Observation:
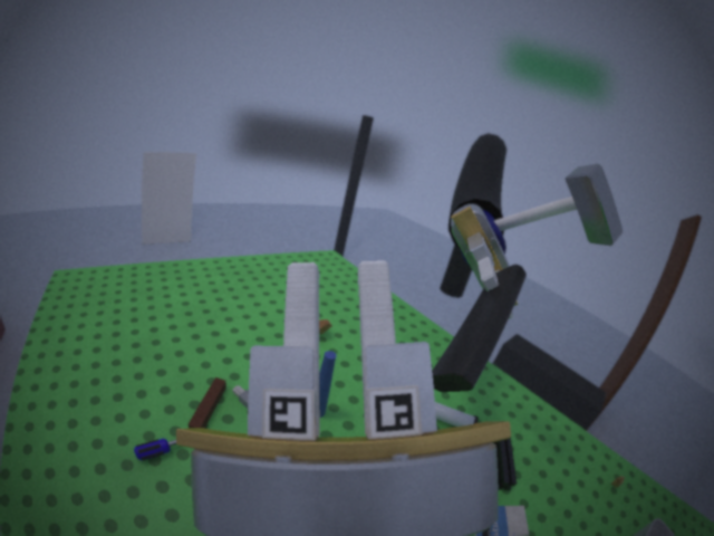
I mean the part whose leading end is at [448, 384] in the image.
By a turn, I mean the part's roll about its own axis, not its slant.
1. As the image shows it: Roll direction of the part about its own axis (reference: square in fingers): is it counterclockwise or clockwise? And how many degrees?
13° counterclockwise

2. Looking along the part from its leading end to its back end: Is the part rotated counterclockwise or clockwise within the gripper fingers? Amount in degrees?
13° counterclockwise

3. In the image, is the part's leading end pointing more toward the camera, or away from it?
toward

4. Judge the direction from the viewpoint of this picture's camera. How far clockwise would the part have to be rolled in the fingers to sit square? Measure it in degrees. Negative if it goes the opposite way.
13
